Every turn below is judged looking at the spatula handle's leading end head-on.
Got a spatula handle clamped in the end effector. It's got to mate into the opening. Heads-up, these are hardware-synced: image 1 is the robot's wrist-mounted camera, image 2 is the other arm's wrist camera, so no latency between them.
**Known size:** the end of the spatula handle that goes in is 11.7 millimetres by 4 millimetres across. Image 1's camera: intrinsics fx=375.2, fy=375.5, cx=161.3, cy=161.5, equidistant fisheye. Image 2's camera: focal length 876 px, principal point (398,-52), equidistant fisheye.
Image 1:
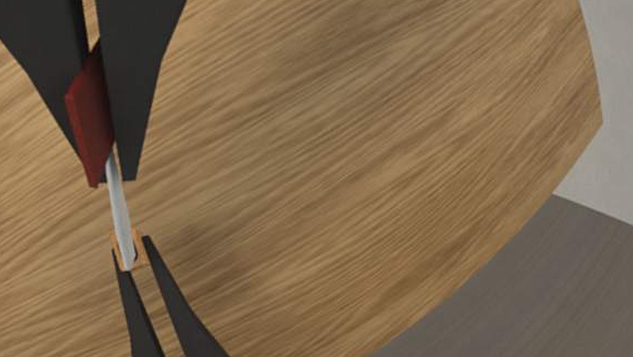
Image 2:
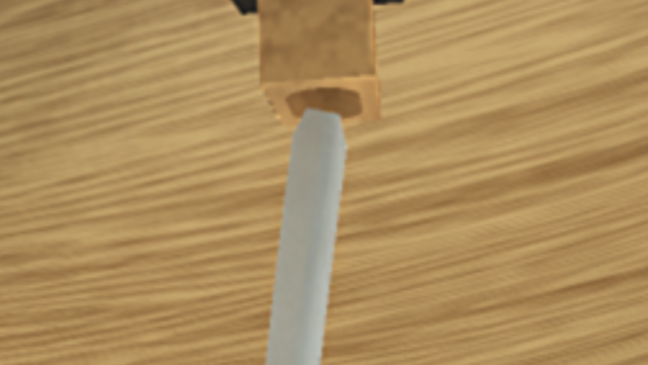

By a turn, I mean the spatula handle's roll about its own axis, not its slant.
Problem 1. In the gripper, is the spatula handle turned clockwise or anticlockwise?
Anticlockwise
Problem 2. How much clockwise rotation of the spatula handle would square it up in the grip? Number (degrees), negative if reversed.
19
